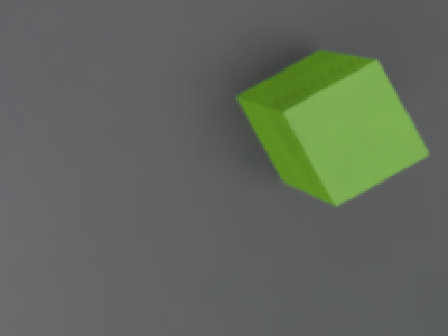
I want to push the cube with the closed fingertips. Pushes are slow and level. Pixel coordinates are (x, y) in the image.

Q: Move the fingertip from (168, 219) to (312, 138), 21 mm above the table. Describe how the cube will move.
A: It slides along with almost no turn.
